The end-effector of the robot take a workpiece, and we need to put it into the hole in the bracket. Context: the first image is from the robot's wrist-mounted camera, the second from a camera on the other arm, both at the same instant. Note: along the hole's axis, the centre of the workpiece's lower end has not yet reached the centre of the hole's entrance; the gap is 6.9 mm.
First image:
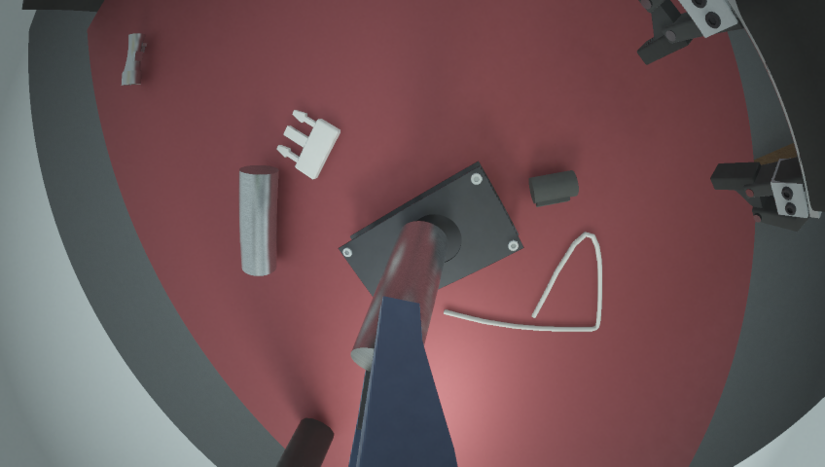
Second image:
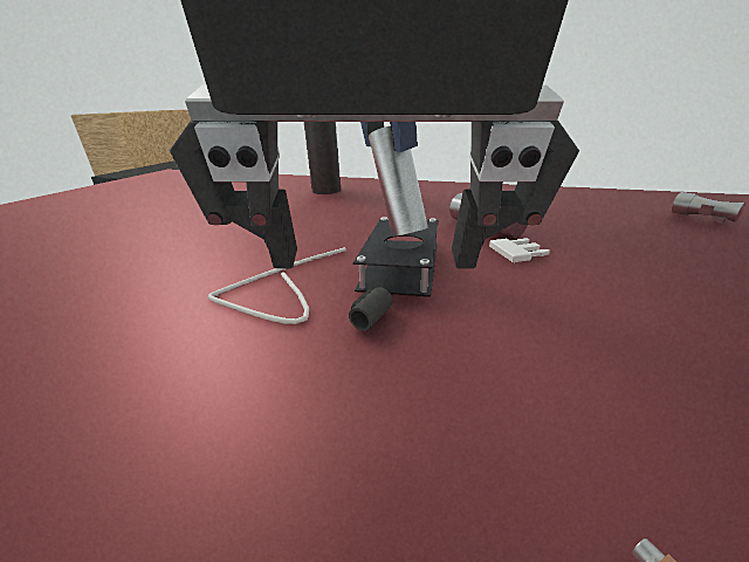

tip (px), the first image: (423, 240)
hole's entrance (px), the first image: (435, 239)
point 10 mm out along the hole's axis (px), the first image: (433, 245)
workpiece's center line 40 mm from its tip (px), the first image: (407, 291)
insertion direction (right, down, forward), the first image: [0.17, -0.34, 0.92]
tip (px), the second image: (410, 232)
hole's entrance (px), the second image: (403, 241)
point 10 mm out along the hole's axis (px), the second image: (403, 230)
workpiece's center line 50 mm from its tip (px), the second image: (396, 172)
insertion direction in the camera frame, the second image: [0.04, 0.89, 0.46]
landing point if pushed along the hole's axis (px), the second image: (409, 239)
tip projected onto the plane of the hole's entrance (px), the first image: (424, 236)
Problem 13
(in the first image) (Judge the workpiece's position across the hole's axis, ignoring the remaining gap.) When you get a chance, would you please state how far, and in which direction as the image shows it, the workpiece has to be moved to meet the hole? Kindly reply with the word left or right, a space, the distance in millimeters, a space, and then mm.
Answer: right 6.8 mm
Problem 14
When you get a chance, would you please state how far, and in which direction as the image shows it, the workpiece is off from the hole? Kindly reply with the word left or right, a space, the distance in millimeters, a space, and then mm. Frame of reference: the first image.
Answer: left 6.8 mm
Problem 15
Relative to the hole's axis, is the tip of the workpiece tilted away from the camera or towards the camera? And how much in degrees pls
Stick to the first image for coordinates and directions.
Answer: towards, 21.5 degrees
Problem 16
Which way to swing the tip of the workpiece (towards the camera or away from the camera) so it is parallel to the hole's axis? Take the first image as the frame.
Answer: away
